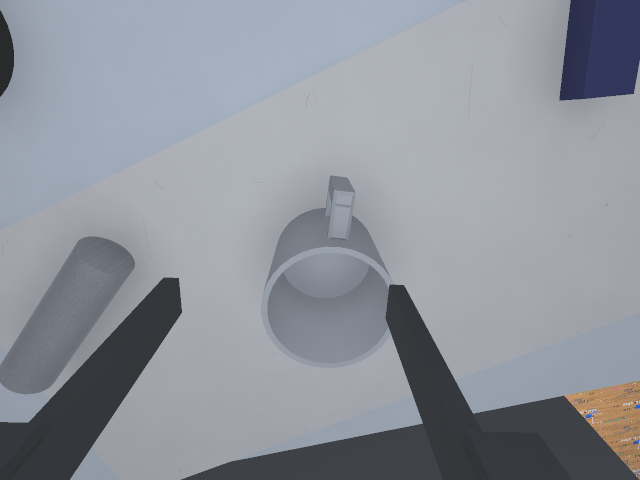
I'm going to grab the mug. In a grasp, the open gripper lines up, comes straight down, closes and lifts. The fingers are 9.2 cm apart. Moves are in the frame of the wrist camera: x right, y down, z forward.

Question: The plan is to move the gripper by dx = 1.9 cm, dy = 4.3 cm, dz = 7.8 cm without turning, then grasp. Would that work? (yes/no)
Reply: no

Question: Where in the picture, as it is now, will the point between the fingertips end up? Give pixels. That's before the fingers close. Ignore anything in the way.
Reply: (324, 343)

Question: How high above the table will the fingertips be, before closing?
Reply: 6.2 cm
